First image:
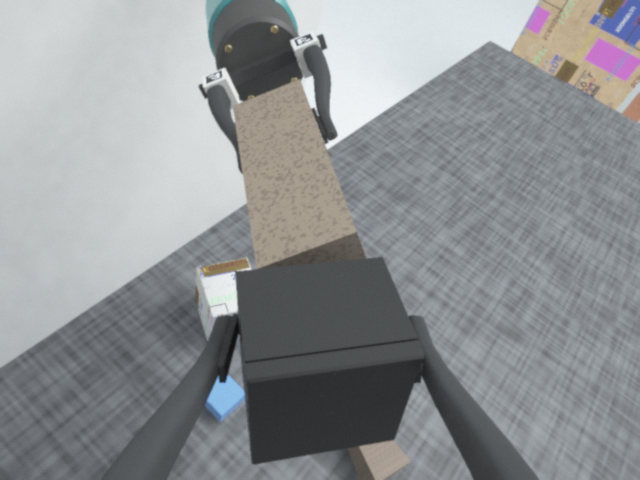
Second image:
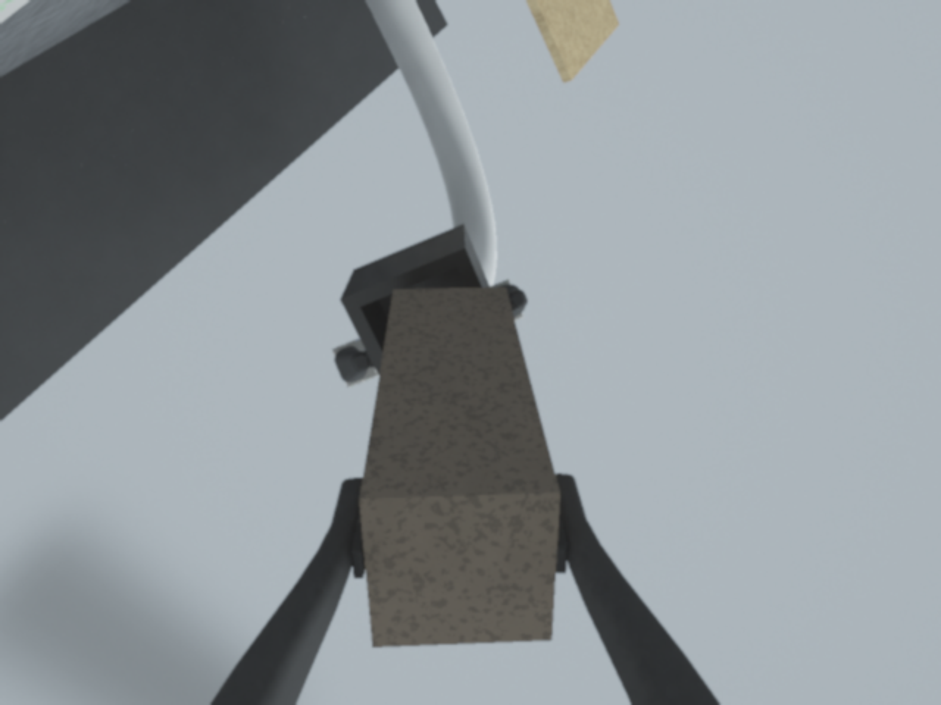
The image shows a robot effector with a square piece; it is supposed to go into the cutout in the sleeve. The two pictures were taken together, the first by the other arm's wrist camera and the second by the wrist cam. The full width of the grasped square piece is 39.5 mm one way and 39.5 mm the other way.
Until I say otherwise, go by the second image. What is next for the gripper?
Swing the square piece's back end 2 degrees toward the viewer, pivoting on its tip. Roll it 22 degrees anticlockwise, as seen from its back end. Shift the square piece 8.0 mm to the left and 3.4 mm away from the viewer. Then guide it straight in.
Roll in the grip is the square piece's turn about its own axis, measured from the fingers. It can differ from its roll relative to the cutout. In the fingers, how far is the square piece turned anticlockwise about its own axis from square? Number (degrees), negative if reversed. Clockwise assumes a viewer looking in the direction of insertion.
0
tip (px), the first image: (322, 281)
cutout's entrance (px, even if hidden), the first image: (307, 312)
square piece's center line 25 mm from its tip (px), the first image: (310, 238)
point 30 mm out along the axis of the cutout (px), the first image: (293, 257)
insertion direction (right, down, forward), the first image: [0.20, 0.66, -0.72]
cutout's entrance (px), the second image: (429, 333)
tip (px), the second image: (450, 339)
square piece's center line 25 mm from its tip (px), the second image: (452, 370)
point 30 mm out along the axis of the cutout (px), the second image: (427, 364)
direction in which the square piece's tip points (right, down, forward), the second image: [-0.04, -0.42, 0.91]
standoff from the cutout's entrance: 14.5 mm
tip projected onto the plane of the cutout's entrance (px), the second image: (450, 325)
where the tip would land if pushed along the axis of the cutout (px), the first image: (330, 309)
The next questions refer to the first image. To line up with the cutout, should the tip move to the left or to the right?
left
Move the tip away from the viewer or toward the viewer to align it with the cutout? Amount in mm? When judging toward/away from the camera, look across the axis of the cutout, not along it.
toward, 1.6 mm
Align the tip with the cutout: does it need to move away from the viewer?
no
